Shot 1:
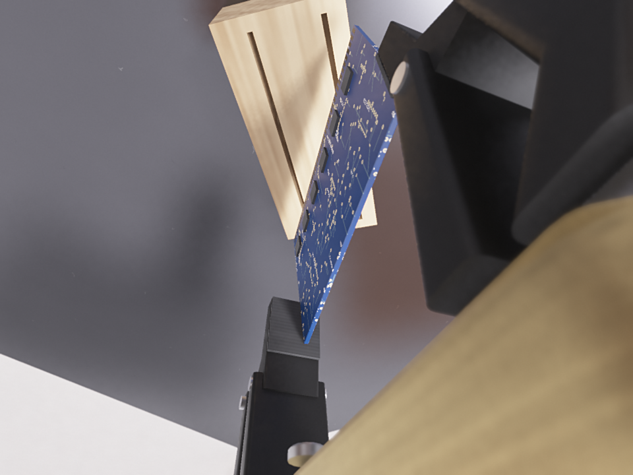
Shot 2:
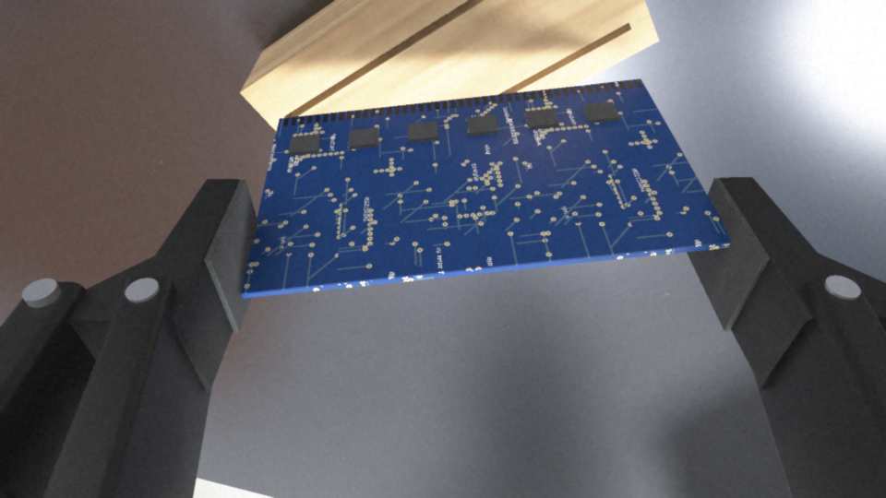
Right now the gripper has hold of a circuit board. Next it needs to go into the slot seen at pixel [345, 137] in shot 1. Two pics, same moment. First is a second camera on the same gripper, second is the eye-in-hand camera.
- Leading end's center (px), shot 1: [319, 153]
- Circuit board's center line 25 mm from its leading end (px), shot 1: [328, 189]
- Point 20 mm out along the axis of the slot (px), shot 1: [349, 162]
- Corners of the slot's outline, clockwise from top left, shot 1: [321, 20], [327, 18], [362, 216], [357, 217]
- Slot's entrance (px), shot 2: [472, 112]
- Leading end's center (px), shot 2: [459, 100]
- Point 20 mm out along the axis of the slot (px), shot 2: [475, 151]
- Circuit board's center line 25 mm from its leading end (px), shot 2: [468, 164]
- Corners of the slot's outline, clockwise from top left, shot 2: [346, 177], [622, 26], [624, 33], [350, 182]
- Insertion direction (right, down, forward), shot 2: [-0.01, -0.68, 0.73]
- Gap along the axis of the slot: 12.5 mm
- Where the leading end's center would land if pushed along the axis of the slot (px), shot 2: [457, 78]
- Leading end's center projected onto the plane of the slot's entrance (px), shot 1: [319, 138]
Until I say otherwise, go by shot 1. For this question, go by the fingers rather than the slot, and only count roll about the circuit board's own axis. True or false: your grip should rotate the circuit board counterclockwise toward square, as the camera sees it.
False
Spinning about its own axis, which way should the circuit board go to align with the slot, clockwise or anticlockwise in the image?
It should go anticlockwise.
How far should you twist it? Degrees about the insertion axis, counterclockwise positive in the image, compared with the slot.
+26.8
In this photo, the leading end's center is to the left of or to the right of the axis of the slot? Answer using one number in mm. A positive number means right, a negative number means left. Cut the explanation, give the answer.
-11.1
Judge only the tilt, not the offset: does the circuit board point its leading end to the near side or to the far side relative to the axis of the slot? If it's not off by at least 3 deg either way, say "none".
none
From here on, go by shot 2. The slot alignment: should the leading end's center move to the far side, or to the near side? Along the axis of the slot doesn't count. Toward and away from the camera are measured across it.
Far side
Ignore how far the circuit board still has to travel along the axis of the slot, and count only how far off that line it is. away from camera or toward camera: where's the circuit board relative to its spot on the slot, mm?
toward camera, 10.6 mm
